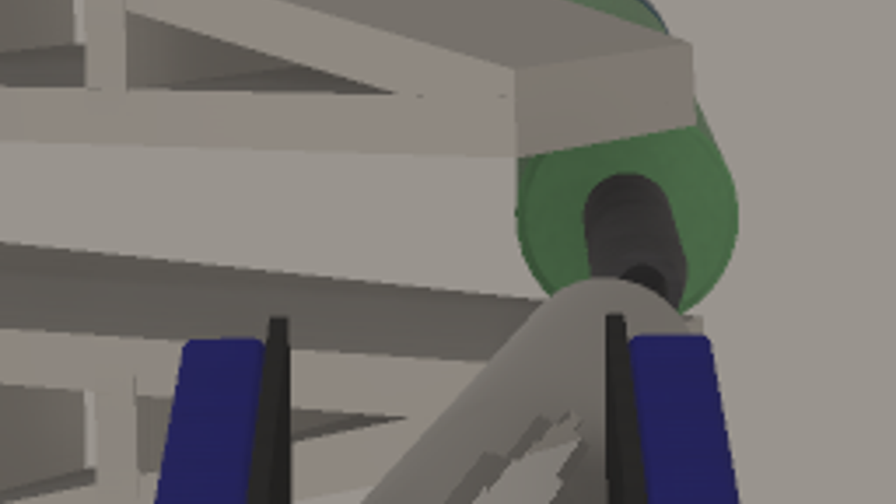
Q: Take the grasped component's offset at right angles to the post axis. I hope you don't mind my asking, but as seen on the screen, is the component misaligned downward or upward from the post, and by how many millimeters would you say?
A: Downward, 1.8 mm
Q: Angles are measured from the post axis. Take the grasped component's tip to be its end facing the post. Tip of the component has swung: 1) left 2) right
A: 2
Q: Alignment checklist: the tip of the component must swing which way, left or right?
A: left
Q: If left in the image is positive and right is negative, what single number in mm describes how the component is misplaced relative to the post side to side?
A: +2.0 mm
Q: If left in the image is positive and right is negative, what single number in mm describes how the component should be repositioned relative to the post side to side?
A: -2.0 mm
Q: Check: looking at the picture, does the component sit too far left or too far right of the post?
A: Too far left
